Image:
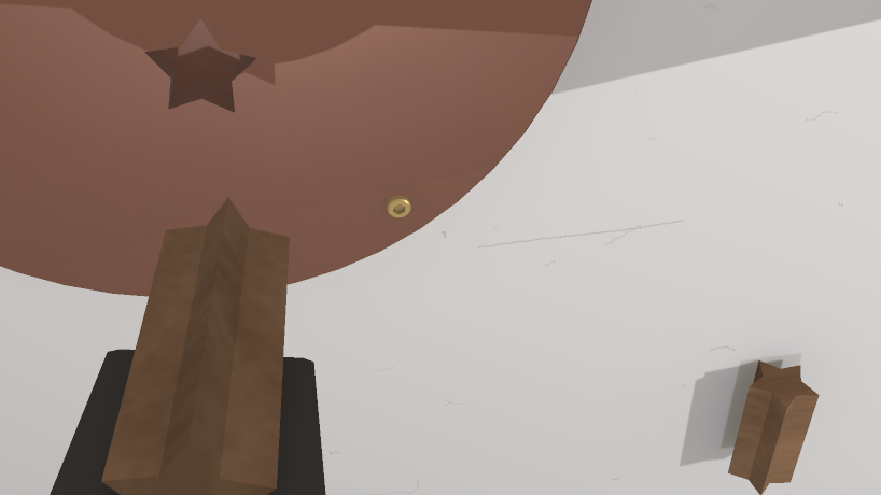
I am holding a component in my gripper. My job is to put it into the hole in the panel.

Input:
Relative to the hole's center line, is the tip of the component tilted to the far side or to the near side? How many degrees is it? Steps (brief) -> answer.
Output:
Tip at (227, 249)
30 mm back along its center line: (199, 436)
If it were straight, that would be at (207, 446)
The difference has a component of 9.1 px to the near side
At about 6.2 px/mm, that's 9.1 / 6.2 = 1.5 mm
Its back end leans asin(1.5 / 30) = 3° that way, so its tip points to the far side
Answer: far side, 3°
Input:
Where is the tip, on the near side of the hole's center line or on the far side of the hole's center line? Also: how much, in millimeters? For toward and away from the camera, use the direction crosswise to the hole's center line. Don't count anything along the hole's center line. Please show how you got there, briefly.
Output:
Tip at (227, 249), hole at (201, 71)
Gap along the axis ≈ 41.9 mm
Pushed straight in, it lands at (244, 84)
Its miss has a component of 6.5 px to the far side
Scale that way ≈ 5.19 px/mm
Offset = 6.5 / 5.19 = 1.3 mm
Answer: far side, 1.3 mm
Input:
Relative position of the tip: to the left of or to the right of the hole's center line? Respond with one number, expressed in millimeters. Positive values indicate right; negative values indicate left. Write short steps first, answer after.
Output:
Tip at (227, 249), hole at (201, 71)
Gap along the axis ≈ 41.9 mm
Pushed straight in, it lands at (244, 84)
Its miss has a component of 45.3 px right
Scale that way ≈ 6.04 px/mm
Offset = 45.3 / 6.04 = 7.5 mm
Answer: 7.5
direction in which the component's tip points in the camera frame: [-0.01, -0.56, 0.83]
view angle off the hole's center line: 30°
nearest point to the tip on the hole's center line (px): (170, 234)
